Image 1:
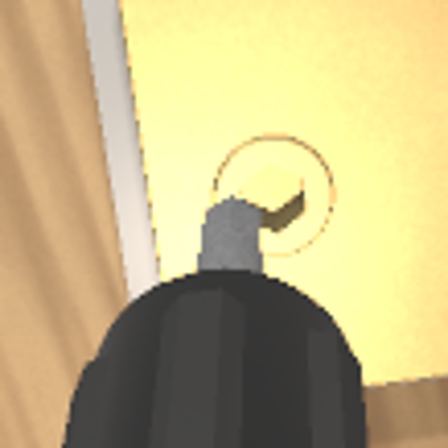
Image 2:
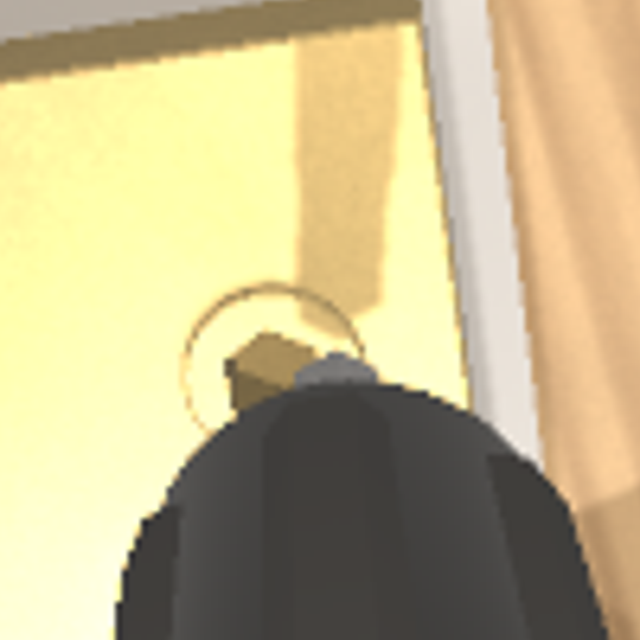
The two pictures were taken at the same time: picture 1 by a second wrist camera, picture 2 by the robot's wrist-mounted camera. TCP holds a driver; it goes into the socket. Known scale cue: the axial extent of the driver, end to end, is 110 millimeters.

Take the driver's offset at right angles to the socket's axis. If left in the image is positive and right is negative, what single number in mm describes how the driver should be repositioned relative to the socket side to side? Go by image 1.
-5 mm
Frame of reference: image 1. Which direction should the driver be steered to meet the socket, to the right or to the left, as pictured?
It should be steered to the right.
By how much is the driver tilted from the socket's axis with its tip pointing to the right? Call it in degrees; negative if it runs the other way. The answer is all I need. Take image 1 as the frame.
3
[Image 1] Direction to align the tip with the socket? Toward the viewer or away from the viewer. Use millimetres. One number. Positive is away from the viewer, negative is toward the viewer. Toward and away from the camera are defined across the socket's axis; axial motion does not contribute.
-1
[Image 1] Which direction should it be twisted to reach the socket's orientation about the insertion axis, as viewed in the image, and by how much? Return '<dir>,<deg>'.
counterclockwise,7
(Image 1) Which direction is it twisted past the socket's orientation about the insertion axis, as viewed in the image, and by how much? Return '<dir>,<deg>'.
clockwise,7
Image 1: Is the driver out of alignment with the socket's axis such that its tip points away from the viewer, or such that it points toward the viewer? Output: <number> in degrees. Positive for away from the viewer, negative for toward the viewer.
-5
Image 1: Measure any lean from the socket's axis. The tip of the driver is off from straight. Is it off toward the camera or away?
toward
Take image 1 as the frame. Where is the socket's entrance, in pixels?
[273, 198]
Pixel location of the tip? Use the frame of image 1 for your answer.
[231, 224]
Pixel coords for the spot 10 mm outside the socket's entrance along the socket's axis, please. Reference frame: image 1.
[277, 226]
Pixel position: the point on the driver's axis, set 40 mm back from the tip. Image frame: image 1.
[224, 404]
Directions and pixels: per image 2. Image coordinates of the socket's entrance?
[274, 379]
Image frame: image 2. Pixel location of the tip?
[337, 394]
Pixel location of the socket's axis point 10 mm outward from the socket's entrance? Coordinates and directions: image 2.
[269, 433]
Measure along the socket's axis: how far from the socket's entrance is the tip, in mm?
6 mm
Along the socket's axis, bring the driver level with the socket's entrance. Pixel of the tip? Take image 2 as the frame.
[338, 365]
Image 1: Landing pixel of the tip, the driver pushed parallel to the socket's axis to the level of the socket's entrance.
[230, 209]
